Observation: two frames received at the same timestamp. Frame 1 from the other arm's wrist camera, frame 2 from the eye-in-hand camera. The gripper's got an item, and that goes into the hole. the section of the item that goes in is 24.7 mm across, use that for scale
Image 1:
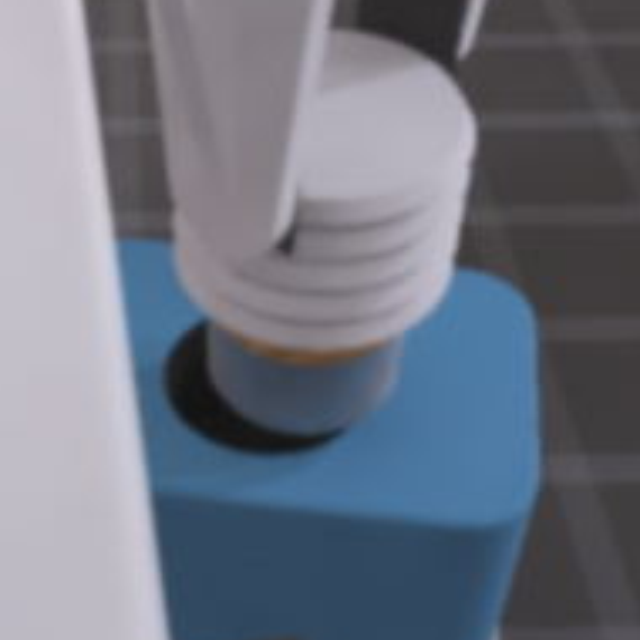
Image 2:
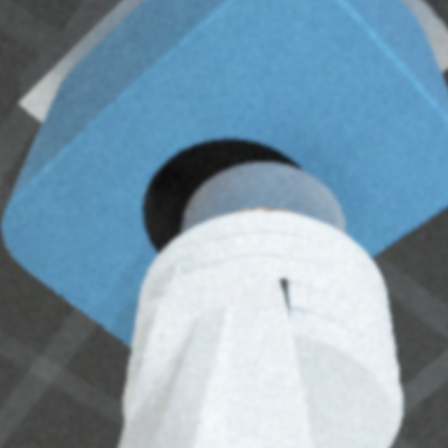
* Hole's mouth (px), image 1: (266, 377)
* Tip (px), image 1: (302, 366)
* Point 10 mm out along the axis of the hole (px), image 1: (269, 324)
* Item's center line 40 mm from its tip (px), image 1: (323, 119)
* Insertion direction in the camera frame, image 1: [0.02, 0.67, 0.74]
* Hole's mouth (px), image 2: (230, 216)
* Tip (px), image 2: (264, 228)
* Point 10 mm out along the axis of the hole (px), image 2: (228, 252)
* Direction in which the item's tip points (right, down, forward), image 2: [0.00, -0.73, 0.68]
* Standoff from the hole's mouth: 5.4 mm
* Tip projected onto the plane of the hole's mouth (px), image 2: (264, 209)
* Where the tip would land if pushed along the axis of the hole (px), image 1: (299, 394)
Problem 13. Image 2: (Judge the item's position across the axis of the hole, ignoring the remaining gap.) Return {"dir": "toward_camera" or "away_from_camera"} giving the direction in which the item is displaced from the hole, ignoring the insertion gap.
{"dir": "toward_camera"}
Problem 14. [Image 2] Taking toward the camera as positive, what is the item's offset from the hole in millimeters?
1.5 mm
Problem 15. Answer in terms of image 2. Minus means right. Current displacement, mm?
-5.2 mm
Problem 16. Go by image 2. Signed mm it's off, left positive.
-5.2 mm
